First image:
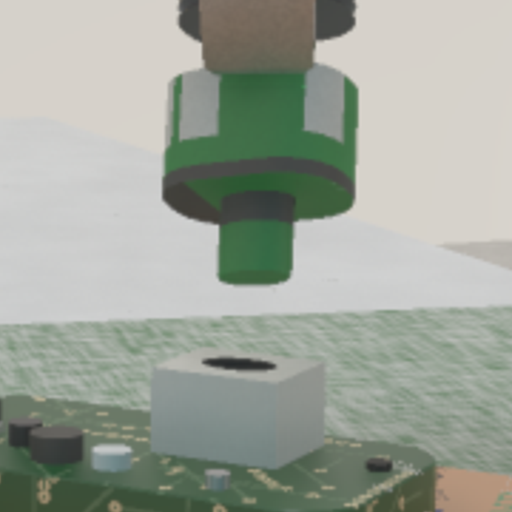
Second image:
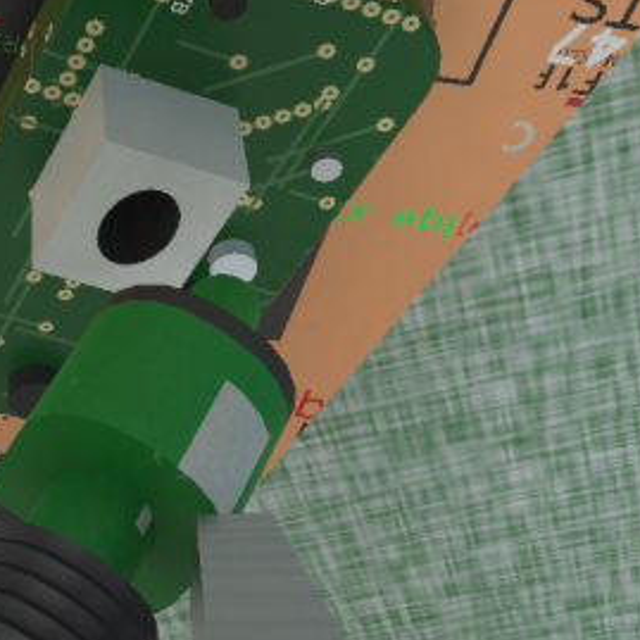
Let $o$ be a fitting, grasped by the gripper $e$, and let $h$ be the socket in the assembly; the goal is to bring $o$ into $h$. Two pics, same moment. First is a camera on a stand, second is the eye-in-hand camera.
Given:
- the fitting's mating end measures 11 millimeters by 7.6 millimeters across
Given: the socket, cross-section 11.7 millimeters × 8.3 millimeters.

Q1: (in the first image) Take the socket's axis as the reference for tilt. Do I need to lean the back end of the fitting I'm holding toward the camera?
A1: Yes.

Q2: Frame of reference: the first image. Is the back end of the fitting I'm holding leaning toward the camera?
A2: No.

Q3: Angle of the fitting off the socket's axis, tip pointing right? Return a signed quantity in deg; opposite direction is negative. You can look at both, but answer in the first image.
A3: -2

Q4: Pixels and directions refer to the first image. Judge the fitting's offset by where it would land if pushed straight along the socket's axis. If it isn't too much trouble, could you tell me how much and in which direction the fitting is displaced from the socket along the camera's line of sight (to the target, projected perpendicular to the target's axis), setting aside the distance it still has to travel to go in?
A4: 8 mm toward the camera

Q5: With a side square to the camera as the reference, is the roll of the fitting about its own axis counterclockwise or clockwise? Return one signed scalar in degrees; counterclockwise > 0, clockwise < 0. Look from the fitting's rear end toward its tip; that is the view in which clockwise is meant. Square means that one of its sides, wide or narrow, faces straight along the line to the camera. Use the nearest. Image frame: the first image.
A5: -24

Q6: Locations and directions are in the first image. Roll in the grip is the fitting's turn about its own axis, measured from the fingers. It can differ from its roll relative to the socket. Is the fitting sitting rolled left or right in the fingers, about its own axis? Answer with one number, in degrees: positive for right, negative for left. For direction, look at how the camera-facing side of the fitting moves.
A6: -23

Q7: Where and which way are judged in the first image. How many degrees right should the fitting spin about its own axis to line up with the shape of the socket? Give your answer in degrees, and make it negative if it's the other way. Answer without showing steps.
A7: -2
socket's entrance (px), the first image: (239, 364)
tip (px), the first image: (254, 278)
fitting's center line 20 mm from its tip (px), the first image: (260, 143)
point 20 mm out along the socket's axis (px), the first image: (241, 226)
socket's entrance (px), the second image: (138, 228)
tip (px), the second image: (222, 308)
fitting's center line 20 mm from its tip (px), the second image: (136, 454)
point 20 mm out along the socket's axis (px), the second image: (150, 371)
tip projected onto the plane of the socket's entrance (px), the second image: (209, 211)
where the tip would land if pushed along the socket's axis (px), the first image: (252, 375)
